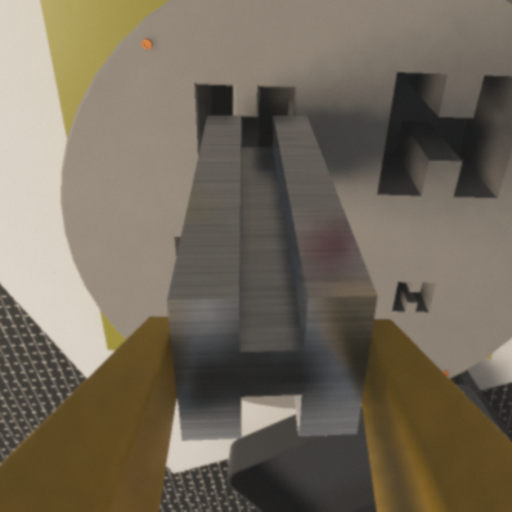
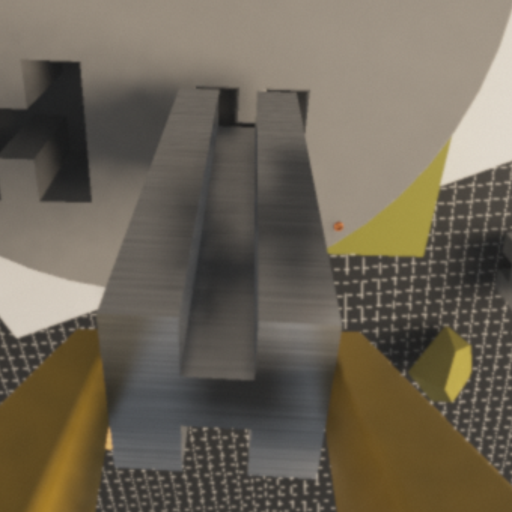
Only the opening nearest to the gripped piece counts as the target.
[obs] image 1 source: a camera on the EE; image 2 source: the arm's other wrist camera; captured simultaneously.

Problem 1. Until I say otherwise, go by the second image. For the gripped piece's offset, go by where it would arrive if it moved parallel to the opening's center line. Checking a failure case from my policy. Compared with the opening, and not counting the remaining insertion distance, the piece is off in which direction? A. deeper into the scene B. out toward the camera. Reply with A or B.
B
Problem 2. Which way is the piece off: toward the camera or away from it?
Toward the camera, 6.8 mm.
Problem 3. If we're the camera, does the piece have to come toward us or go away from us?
away from us
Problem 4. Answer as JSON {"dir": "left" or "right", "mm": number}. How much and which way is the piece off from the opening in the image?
{"dir": "left", "mm": 4.8}
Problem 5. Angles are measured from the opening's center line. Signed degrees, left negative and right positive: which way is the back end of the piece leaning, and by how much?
-3°
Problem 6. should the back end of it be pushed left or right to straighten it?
right
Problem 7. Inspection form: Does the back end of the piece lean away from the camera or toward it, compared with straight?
The back end leans 2° away from the camera.
